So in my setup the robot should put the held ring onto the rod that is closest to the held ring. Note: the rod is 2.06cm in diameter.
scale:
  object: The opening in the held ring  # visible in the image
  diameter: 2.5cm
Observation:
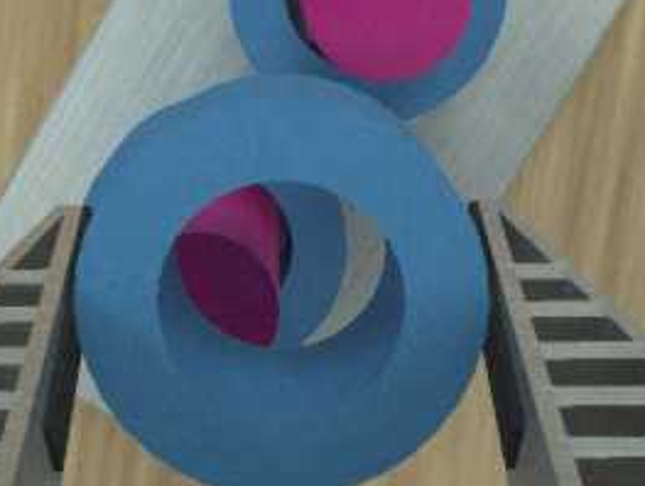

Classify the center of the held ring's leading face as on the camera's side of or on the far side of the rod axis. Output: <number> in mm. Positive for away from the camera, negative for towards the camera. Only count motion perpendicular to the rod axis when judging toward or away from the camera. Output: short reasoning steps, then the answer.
Leading end at (280, 247), rod at (198, 310)
Gap along the axis ≈ 8.0 mm
Pushed straight on, it lands at (279, 228)
Its miss has a component of 90.3 px towards the camera
Scale that way ≈ 7.67 px/mm
Offset = 90.3 / 7.67 = 11.8 mm
=> -11.8
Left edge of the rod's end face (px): (118, 302)
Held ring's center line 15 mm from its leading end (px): (280, 289)
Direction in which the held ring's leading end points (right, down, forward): [0.02, -0.11, 0.99]
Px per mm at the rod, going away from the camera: 7.6
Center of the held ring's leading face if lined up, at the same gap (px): (193, 334)
